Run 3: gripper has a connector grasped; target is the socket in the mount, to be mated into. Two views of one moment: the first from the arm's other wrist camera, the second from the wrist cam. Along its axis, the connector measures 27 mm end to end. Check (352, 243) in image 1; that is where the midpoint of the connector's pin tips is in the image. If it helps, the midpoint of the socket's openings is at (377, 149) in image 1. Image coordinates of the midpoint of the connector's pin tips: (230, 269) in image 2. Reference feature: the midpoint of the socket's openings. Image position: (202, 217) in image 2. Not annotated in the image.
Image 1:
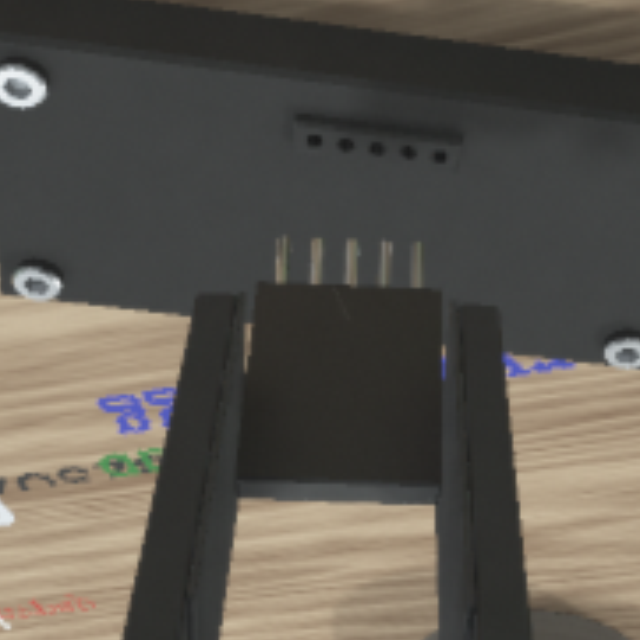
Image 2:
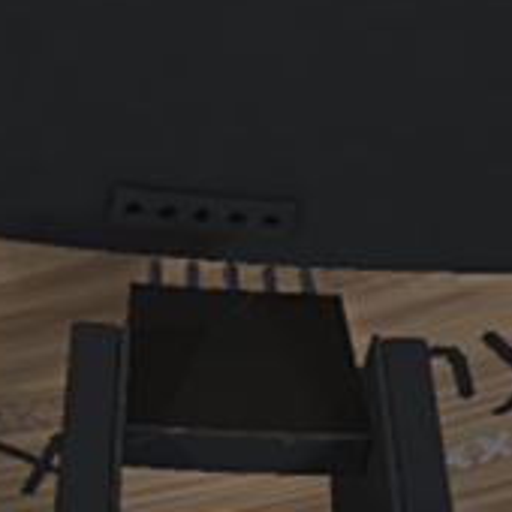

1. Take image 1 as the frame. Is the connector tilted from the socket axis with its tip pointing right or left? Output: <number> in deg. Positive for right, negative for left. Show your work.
Tip at (352, 243)
20 mm back along its center line: (342, 422)
If it were straight, that would be at (332, 405)
The difference has a component of 11.1 px right
At about 10.73 px/mm, that's 11.1 / 10.73 = 1.0 mm
Its back end leans asin(1.0 / 20) = 3° that way, so its tip points left
Final answer: -3

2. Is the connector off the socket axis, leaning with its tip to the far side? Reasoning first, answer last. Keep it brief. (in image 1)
Tip at (352, 243)
20 mm back along its center line: (342, 422)
If it were straight, that would be at (332, 405)
The difference has a component of 17.4 px to the far side
At about 6.4 px/mm, that's 17.4 / 6.4 = 2.7 mm
Its back end leans asin(2.7 / 20) = 8° that way, so its tip points to the near side
Final answer: No

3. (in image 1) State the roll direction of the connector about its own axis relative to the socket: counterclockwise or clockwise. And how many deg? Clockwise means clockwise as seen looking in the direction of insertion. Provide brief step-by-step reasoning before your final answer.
Across its tip, its midline runs from (279, 239) to (424, 246)
Matched to the socket, that would run from (279, 237) to (424, 248)
So it's rolled about 3° counterclockwise
Final answer: Counterclockwise, 3°

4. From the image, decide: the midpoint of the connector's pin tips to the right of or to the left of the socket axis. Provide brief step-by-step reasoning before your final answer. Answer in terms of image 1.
Tip at (352, 243), socket at (377, 149)
Gap along the axis ≈ 11.4 mm
Pushed straight in, it lands at (361, 166)
Its miss has a component of 13.9 px left
Scale that way ≈ 8.95 px/mm
Offset = 13.9 / 8.95 = 1.6 mm
Final answer: Left

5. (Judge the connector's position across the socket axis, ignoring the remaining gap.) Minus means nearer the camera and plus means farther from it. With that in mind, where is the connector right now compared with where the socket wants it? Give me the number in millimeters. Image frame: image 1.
+2.9 mm
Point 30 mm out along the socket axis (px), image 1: (353, 375)
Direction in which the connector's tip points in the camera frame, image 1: [0.00, -0.72, 0.69]
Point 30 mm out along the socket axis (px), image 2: (224, 434)
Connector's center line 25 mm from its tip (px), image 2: (245, 440)
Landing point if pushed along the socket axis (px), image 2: (221, 196)

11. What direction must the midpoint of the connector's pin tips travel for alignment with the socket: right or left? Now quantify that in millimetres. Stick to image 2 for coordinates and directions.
Left, 2.1 mm

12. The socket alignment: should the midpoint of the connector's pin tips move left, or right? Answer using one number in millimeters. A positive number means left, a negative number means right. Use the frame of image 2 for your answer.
2.1

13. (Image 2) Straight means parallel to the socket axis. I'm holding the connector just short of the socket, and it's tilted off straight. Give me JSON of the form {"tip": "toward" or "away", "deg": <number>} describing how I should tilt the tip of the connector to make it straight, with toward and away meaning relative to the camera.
{"tip": "toward", "deg": 8}

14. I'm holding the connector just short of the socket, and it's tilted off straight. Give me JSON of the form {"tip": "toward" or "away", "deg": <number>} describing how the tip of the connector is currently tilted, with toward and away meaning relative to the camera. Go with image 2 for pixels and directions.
{"tip": "away", "deg": 8}

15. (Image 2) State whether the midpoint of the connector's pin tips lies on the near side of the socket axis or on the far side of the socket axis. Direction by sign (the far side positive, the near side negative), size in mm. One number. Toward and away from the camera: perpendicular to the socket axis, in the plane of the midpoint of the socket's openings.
-2.5
